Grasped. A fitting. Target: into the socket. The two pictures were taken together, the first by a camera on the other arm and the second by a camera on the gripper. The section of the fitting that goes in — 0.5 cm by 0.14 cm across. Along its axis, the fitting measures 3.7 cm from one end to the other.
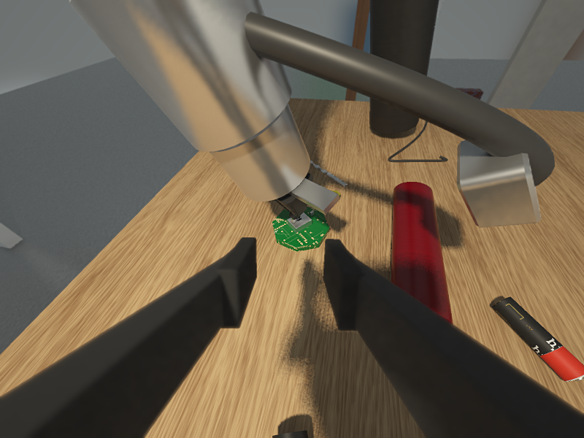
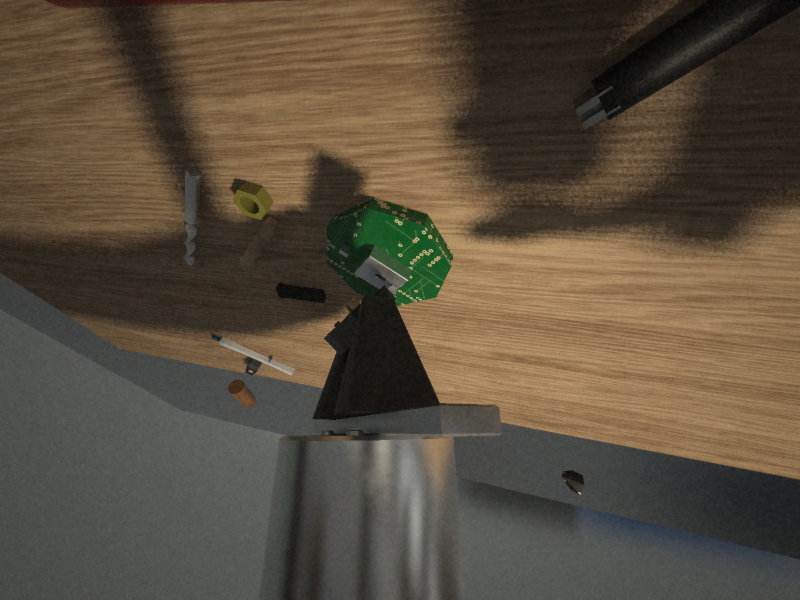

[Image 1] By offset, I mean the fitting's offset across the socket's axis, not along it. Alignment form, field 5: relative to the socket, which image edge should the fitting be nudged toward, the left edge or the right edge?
Right edge
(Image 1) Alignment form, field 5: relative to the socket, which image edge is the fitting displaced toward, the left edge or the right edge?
Left edge
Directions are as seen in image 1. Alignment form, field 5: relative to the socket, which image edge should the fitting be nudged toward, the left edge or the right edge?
Right edge
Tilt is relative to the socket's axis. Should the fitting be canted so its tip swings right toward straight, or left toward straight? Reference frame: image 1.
Right
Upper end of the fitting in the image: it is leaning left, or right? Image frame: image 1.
right
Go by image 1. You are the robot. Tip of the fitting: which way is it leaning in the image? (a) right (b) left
b
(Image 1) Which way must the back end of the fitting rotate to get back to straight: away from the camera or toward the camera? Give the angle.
Toward the camera, 20°
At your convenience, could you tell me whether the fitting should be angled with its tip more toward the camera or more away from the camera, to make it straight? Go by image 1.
Away
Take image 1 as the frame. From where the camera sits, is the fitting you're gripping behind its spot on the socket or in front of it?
In front
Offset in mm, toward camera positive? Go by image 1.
4.9 mm
